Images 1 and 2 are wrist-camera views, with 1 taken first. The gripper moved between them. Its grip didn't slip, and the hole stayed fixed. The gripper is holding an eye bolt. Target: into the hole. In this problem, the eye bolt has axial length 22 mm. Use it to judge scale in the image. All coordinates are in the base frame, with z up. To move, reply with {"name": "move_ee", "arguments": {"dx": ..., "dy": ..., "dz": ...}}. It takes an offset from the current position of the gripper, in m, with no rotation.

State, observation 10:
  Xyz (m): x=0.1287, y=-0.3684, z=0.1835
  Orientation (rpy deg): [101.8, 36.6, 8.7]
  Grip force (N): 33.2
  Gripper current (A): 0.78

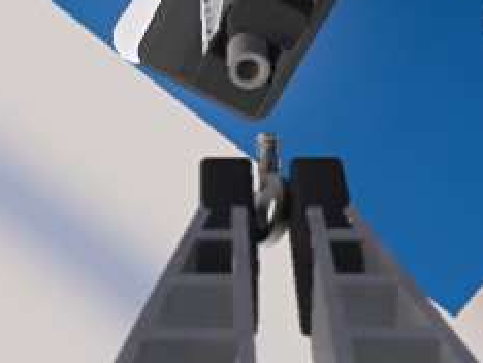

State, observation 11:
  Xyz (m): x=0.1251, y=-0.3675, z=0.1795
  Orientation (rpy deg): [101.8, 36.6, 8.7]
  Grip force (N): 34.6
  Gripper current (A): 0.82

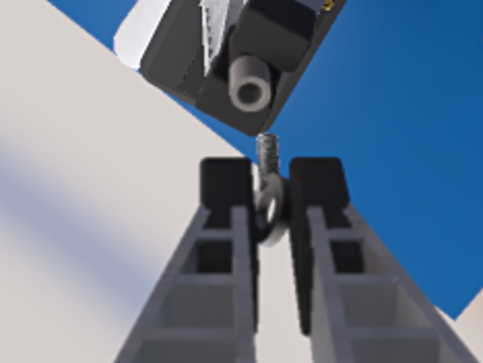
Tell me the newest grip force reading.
34.6 N
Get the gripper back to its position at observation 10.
{"name": "move_ee", "arguments": {"dx": 0.0036, "dy": -0.0009, "dz": 0.0040}}
